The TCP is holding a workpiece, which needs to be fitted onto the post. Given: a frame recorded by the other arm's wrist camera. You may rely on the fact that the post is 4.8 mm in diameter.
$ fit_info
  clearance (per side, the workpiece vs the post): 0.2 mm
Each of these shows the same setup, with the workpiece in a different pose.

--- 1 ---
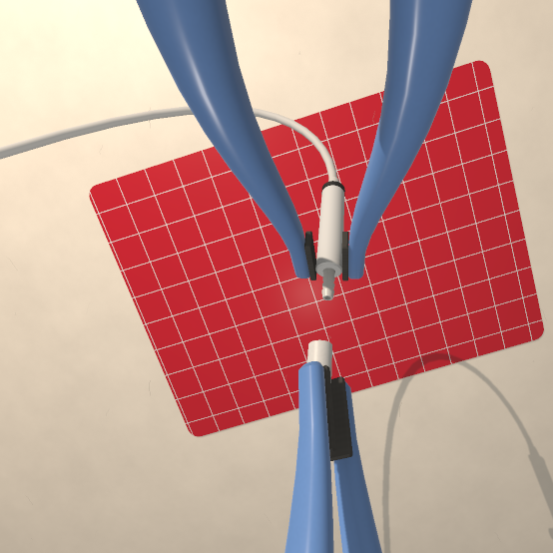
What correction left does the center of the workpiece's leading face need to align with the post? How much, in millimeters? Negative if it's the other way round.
-2
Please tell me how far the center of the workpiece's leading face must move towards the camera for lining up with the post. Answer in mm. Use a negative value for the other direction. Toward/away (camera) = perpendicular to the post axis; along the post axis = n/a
-2

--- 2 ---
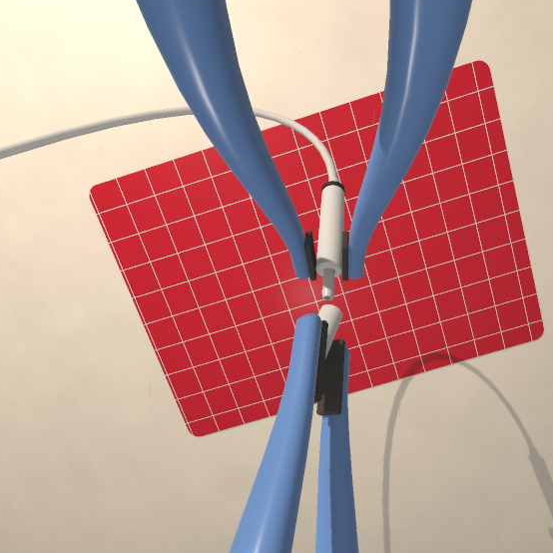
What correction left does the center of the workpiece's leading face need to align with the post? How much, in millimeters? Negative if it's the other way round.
2
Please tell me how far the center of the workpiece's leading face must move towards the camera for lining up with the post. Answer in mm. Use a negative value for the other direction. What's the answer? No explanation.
-5

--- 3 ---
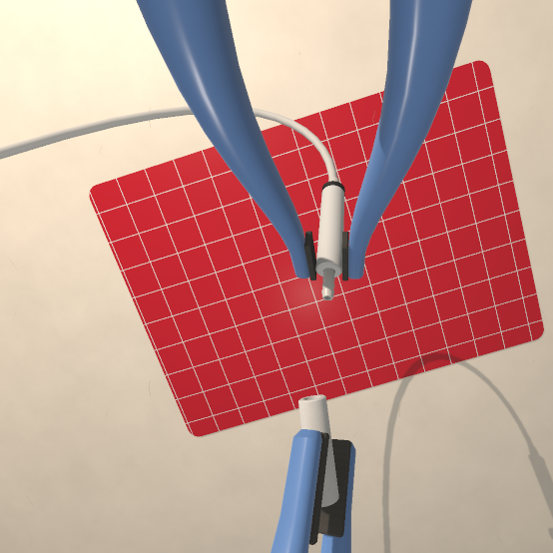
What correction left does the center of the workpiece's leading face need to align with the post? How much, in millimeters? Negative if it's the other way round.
-3
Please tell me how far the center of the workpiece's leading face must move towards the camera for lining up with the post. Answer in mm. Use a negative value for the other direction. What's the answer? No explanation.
-7

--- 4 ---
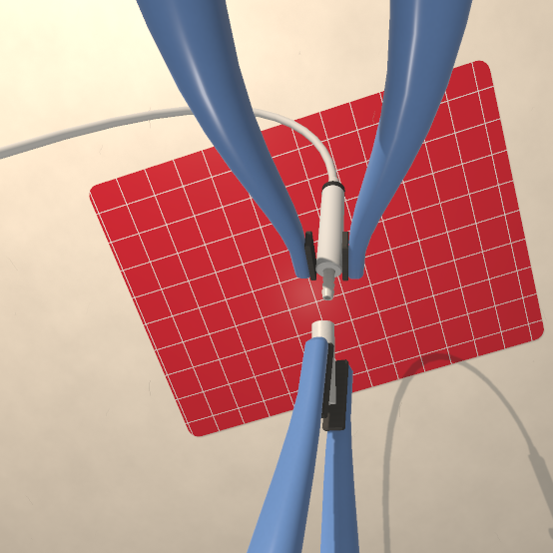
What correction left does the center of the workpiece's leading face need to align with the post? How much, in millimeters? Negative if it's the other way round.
-1
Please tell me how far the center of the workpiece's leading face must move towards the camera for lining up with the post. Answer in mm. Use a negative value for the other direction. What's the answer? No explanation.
1

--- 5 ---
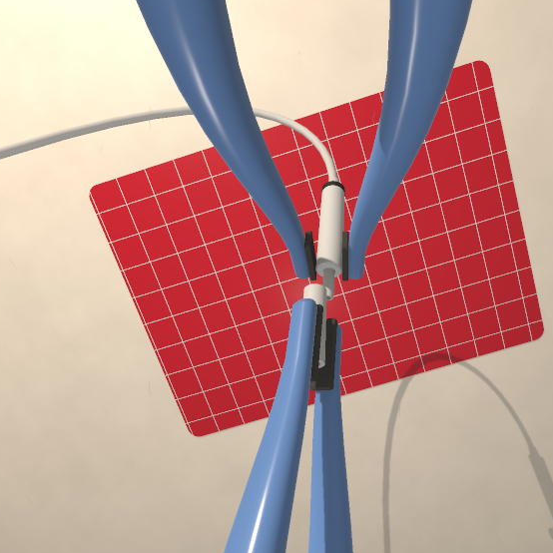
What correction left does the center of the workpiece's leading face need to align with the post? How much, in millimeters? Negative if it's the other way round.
-5
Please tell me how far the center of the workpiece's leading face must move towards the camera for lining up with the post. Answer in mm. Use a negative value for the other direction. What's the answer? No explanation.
-7

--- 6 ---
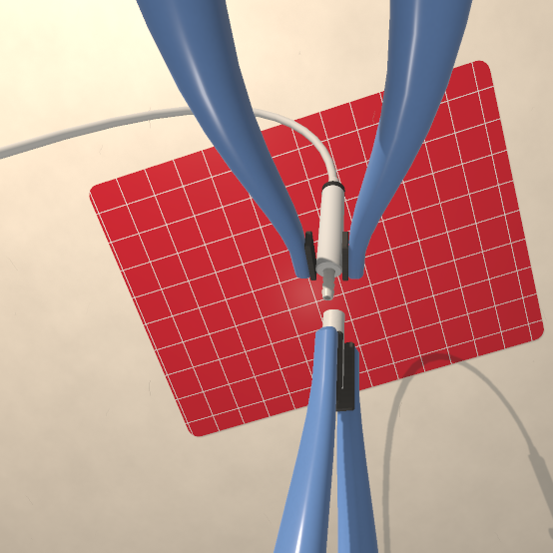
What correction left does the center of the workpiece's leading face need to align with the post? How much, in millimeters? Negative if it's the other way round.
3
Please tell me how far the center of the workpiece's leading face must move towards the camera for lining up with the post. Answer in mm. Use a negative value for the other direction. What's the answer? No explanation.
4

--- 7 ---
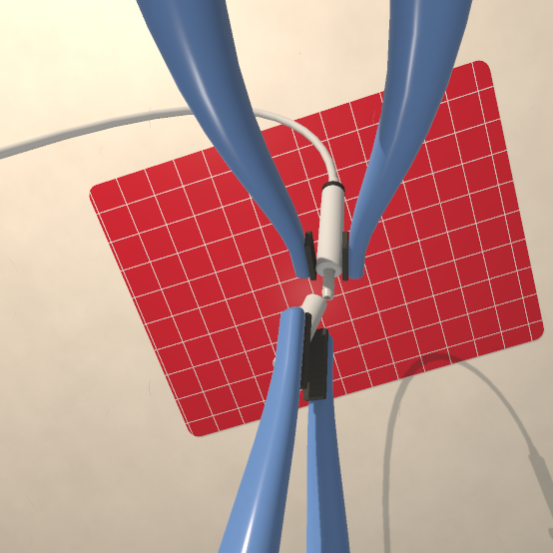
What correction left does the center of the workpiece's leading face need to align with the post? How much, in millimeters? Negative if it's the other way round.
-4
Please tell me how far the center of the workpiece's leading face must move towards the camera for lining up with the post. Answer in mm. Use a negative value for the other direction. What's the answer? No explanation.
-3

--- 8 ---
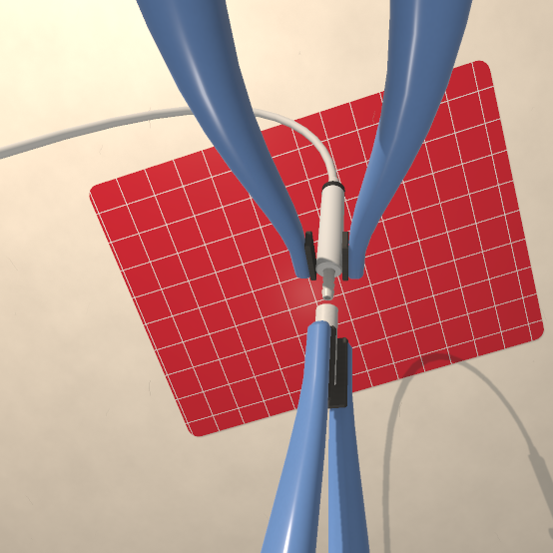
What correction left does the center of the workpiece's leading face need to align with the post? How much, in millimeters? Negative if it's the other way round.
0
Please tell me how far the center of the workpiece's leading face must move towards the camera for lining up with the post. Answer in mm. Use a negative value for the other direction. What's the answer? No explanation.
0
